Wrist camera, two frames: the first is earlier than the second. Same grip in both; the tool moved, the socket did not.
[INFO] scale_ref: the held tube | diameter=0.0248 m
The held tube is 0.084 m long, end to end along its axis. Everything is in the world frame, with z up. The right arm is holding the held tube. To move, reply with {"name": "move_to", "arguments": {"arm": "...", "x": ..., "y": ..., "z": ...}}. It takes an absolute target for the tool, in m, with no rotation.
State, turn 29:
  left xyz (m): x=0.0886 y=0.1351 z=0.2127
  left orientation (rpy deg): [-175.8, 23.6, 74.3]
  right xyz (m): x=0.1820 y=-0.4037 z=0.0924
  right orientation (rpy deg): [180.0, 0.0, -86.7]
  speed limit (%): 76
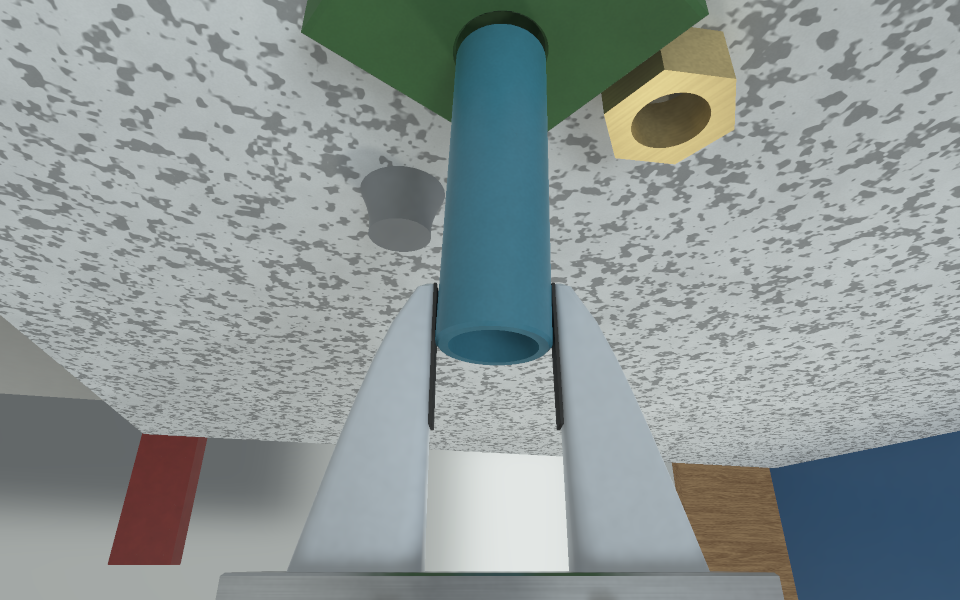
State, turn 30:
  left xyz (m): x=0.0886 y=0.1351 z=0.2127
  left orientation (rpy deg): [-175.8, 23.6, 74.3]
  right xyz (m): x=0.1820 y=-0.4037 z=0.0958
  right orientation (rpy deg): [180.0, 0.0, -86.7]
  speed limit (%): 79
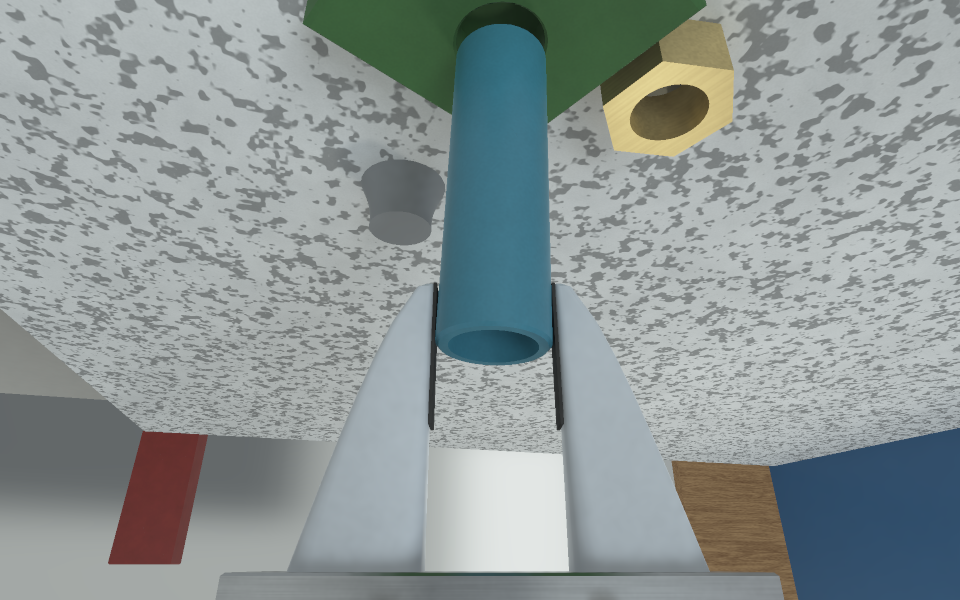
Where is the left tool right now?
x=0.0886 y=0.1351 z=0.2127
